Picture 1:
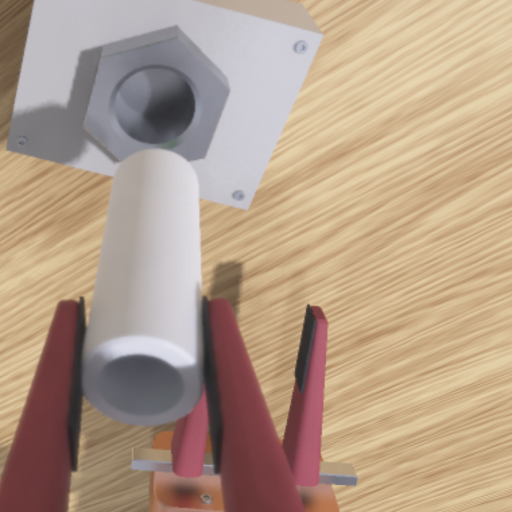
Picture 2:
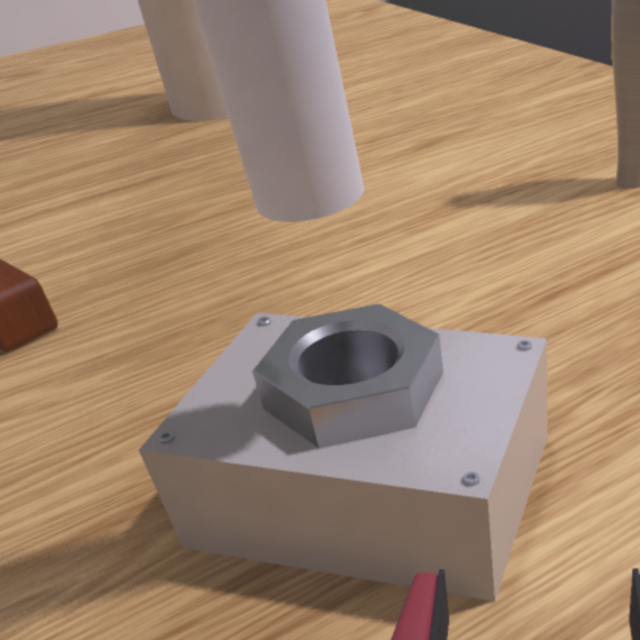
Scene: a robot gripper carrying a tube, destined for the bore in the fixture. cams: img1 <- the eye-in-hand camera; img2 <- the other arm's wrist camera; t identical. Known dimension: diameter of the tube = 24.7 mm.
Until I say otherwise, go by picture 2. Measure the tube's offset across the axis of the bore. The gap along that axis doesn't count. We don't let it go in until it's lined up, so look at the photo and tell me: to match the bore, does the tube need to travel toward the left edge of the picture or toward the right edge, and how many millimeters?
Toward the right edge, 1.3 mm

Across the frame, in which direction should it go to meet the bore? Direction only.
right

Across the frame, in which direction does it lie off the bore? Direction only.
left

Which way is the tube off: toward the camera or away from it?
Toward the camera, 5.0 mm.

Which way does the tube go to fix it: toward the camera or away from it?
Away from the camera, 5.0 mm.

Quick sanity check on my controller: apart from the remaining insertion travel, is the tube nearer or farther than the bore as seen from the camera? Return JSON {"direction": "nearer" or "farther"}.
{"direction": "nearer"}

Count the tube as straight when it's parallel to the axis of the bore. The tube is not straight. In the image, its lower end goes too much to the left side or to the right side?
right

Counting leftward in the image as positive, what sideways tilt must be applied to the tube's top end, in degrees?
-3°
